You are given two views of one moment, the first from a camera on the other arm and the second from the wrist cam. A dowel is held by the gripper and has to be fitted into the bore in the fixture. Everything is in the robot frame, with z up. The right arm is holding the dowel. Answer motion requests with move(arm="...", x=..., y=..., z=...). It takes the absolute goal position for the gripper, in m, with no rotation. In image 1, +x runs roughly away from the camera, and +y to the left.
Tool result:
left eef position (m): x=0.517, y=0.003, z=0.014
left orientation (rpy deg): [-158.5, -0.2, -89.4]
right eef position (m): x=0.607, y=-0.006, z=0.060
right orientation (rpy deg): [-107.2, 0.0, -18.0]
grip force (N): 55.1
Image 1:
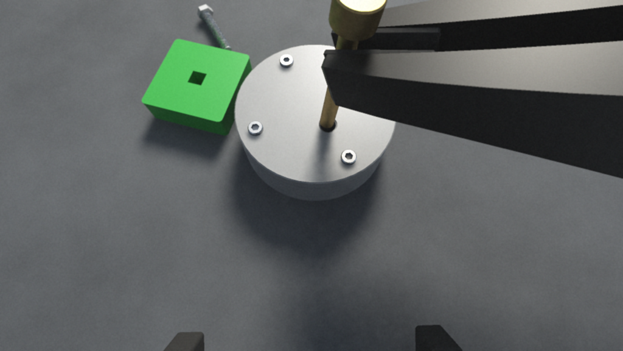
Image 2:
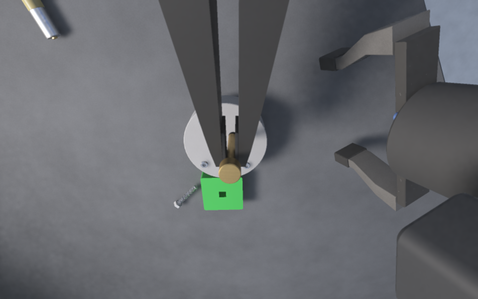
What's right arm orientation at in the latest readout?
[-107.2, 0.0, -18.0]

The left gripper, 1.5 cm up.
move(arm="left", x=0.517, y=0.003, z=0.029)
